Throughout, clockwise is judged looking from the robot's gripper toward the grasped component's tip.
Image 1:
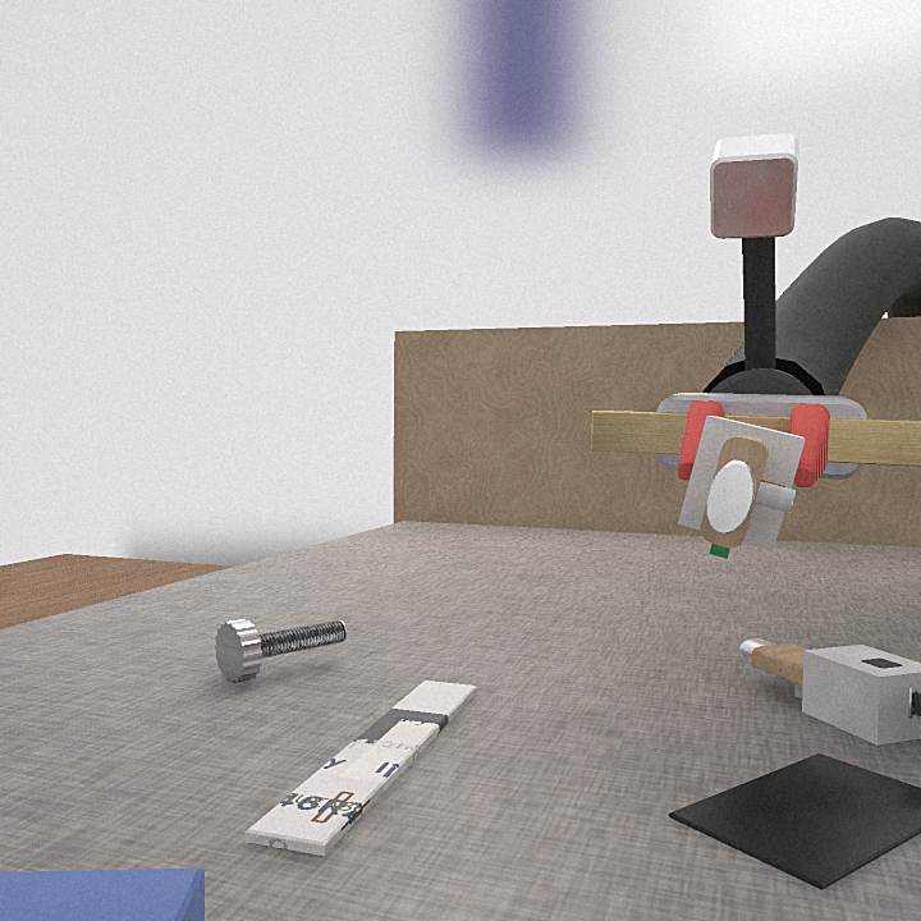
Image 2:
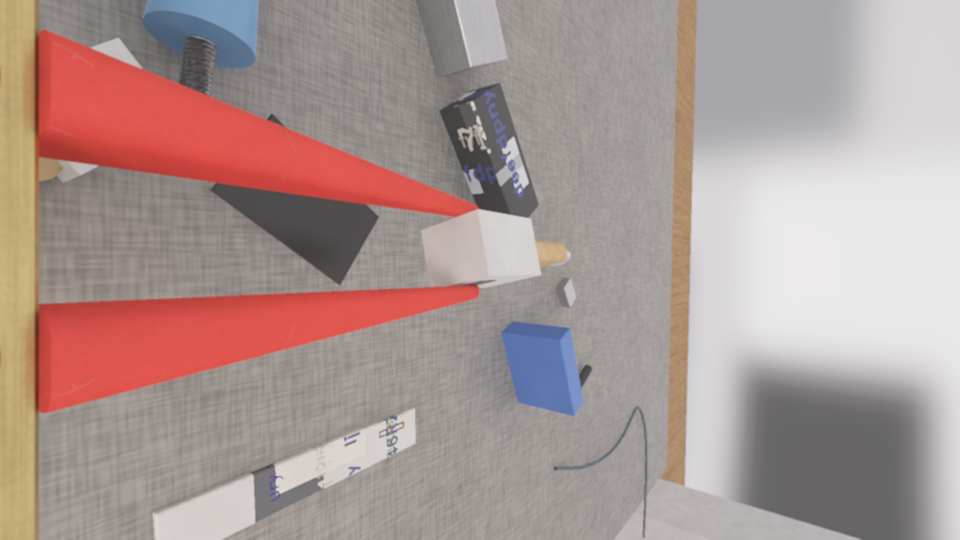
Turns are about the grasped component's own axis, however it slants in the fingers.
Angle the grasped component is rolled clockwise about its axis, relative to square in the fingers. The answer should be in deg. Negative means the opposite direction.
-12

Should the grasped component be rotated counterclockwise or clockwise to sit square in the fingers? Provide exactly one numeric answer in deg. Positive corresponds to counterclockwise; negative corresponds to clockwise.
-12
